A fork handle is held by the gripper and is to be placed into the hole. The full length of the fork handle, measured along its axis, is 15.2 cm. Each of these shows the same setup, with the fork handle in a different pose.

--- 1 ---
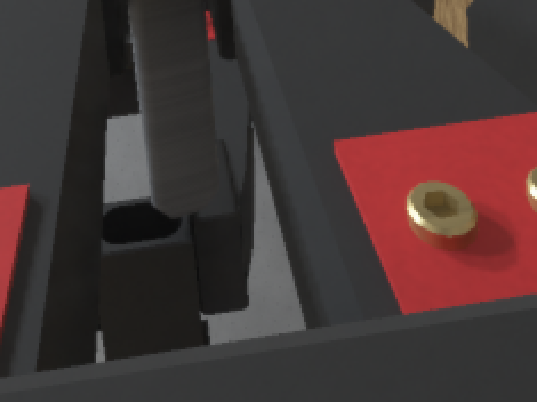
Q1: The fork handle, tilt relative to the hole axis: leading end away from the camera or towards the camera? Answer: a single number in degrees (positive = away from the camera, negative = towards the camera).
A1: +3

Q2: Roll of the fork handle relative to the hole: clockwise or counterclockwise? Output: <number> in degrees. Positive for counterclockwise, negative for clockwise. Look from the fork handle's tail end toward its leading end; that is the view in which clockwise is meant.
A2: +9

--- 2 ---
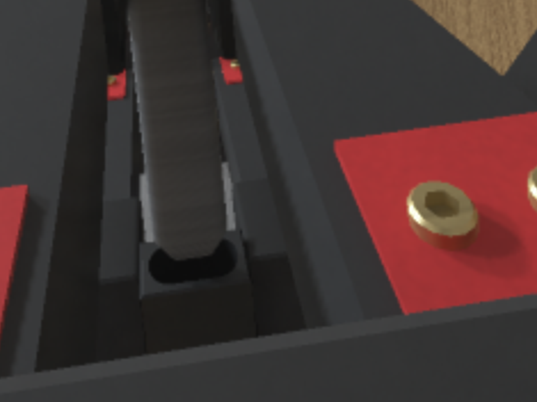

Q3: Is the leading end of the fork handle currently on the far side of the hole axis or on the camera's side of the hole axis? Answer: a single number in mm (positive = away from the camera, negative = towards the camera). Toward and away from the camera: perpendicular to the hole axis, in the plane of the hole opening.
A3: 0.0

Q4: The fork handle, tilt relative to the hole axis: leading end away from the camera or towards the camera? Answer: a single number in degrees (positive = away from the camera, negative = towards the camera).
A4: 0

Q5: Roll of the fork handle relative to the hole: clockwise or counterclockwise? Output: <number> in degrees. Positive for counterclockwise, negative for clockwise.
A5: 0

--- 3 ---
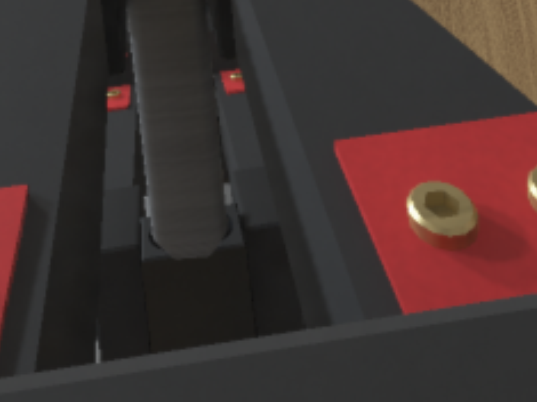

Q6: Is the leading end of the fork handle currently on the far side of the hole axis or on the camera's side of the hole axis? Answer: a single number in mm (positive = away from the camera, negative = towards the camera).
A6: -7.2

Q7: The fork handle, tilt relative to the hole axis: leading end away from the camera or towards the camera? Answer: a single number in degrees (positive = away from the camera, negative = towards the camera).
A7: +6

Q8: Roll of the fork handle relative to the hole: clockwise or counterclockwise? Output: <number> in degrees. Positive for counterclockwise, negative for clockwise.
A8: -4

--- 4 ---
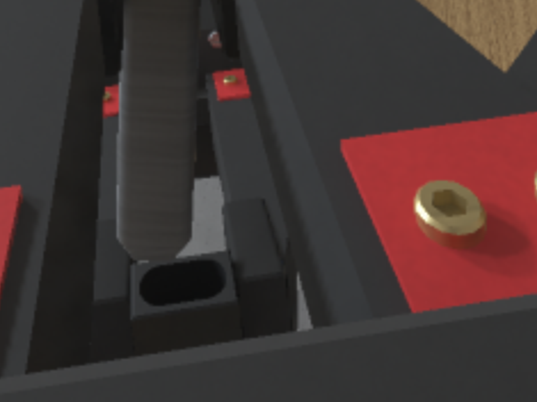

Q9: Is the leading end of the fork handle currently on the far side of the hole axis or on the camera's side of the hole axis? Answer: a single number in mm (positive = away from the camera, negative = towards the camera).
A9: -2.2

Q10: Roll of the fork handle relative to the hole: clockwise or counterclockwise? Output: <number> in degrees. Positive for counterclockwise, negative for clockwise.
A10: -4

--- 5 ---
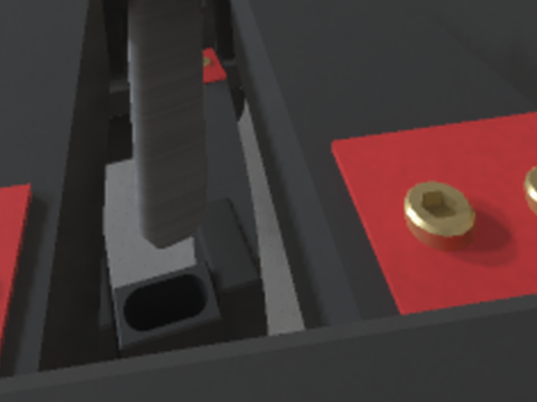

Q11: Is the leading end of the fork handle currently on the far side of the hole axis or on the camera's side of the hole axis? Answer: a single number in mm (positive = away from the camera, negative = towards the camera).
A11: +0.1

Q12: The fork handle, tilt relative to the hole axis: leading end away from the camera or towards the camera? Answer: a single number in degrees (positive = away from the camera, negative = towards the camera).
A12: -3

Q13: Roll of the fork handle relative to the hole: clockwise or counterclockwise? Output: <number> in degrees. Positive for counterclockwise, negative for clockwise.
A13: +11

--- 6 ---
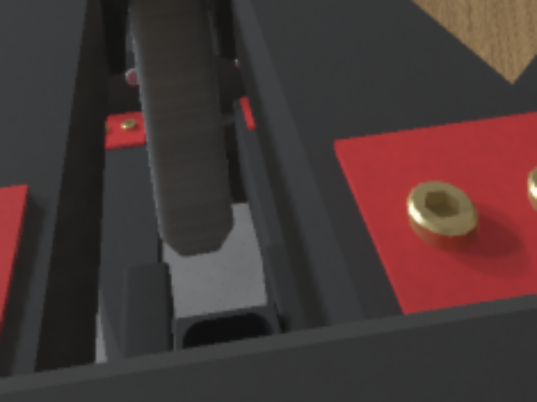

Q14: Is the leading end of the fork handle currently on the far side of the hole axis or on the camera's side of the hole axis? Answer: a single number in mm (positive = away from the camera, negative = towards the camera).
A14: +5.4

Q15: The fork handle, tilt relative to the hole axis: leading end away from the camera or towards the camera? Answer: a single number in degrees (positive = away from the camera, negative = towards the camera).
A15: 0

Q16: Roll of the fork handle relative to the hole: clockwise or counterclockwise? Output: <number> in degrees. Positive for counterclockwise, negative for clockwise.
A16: 0

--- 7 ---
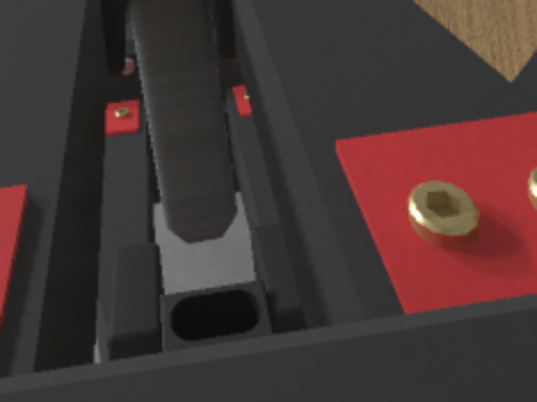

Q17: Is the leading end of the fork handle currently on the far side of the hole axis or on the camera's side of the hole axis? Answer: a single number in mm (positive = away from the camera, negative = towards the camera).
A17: +6.1

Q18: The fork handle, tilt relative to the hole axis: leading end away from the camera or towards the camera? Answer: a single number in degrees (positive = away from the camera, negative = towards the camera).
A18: +3

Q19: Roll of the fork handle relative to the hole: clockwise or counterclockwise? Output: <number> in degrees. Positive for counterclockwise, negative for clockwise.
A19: 0
